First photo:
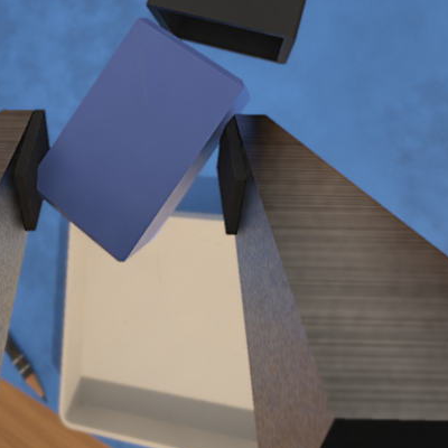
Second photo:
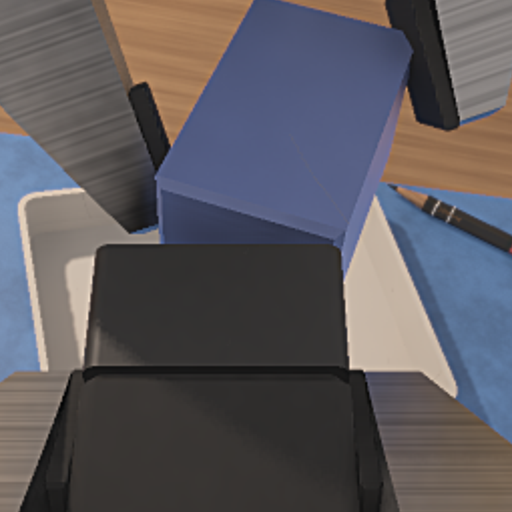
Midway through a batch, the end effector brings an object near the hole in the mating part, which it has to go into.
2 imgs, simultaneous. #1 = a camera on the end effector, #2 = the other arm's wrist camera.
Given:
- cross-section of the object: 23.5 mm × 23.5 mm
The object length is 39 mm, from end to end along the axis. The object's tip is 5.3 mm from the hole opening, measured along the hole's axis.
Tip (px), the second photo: (242, 269)
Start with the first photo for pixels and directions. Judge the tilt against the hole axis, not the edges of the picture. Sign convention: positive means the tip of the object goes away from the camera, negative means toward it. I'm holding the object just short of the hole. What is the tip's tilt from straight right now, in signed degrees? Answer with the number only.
-5
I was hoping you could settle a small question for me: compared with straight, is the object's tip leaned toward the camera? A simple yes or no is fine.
Yes
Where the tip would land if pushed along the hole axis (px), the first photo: (208, 32)
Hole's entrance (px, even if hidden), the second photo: (221, 310)
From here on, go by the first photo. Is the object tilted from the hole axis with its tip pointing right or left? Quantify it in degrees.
Right, 19°
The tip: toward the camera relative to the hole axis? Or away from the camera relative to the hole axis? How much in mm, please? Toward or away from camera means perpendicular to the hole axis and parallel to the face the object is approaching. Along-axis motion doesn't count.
Toward, 1 mm
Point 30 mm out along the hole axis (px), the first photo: (182, 179)
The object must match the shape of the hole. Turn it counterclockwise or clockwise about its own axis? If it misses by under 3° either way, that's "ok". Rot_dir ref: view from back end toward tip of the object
ok
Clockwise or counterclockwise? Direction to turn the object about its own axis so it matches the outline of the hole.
Clockwise
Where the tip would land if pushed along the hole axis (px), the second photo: (242, 304)
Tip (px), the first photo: (201, 57)
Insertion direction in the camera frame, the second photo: [0.00, 0.85, -0.53]
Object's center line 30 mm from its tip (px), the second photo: (310, 116)
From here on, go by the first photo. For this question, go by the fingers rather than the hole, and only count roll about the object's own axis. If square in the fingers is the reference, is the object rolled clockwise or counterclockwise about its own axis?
Counterclockwise
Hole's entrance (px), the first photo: (221, 37)
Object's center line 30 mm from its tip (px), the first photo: (119, 178)
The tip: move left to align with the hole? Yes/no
No
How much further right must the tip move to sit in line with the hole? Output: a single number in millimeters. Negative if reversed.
+3
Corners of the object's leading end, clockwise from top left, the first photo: (146, 17), (242, 80), (249, 91), (169, 39)
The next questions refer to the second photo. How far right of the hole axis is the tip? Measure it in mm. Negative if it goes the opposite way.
+3
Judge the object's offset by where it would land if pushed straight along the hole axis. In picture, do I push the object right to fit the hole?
No
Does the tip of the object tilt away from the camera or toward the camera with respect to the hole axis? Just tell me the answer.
Toward
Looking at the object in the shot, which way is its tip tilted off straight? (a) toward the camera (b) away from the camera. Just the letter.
a
